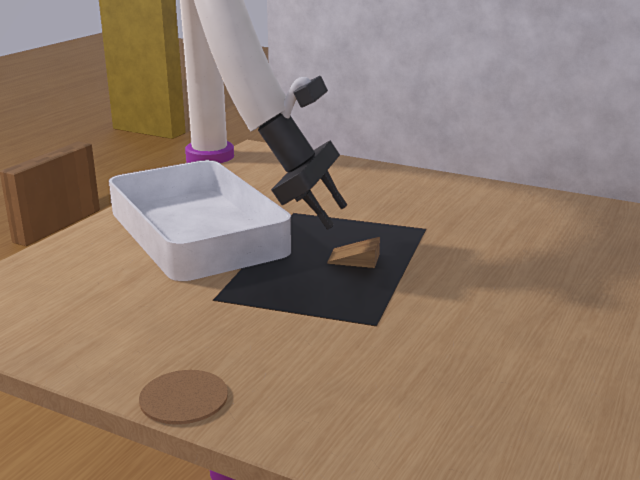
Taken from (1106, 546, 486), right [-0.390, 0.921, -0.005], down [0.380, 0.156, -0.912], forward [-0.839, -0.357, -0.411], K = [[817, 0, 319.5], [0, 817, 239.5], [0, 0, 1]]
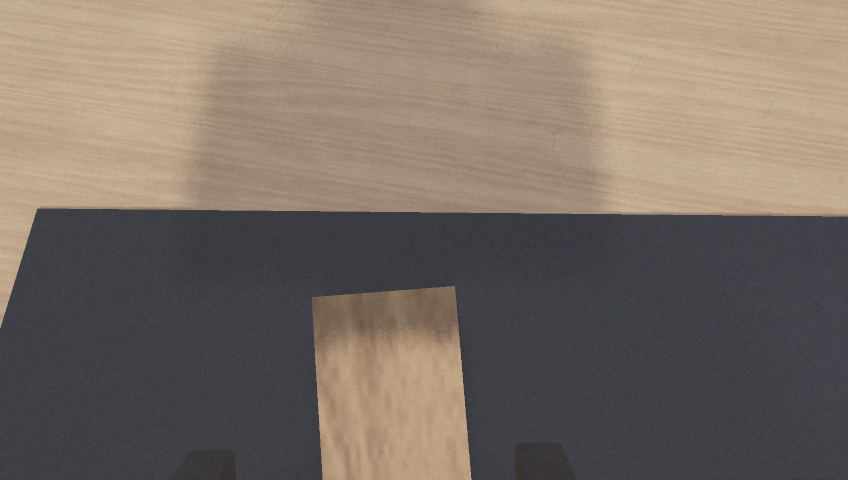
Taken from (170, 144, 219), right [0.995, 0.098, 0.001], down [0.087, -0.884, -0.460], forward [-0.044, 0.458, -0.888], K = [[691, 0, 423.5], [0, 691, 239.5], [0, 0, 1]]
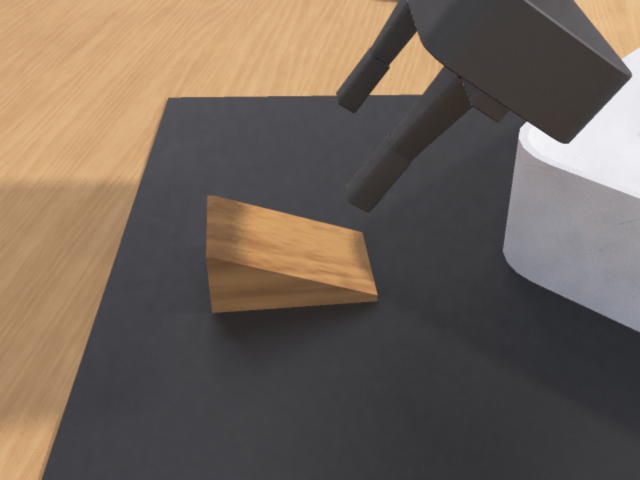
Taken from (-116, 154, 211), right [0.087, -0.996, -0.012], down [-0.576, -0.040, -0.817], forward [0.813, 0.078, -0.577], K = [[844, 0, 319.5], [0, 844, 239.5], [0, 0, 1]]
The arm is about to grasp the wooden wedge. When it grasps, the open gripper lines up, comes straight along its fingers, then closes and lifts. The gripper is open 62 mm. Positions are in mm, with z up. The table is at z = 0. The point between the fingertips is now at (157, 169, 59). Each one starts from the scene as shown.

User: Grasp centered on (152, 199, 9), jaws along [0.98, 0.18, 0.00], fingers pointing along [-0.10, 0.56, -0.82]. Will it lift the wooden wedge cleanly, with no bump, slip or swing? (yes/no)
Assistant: yes

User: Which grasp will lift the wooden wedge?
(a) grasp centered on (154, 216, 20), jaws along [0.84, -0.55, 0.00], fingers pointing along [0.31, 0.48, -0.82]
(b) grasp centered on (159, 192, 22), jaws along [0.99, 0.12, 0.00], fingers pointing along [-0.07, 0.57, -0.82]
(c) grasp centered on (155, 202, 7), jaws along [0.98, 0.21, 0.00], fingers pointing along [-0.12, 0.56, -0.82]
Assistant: (c)

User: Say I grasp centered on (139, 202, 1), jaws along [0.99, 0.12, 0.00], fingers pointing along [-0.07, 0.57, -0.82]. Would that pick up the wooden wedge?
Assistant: No

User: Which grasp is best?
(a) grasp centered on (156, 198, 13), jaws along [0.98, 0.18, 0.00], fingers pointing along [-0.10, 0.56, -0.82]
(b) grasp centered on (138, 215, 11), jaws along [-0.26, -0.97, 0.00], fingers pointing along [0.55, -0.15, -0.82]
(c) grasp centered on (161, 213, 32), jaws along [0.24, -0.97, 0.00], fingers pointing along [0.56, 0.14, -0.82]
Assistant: (a)

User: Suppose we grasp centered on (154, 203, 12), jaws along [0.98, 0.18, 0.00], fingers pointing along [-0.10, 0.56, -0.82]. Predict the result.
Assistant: It's held firmly, and lifts cleanly.

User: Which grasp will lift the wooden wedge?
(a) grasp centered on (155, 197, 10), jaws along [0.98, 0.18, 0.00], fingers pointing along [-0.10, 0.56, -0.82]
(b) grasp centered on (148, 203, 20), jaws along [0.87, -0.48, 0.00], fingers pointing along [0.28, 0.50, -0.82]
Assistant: (a)
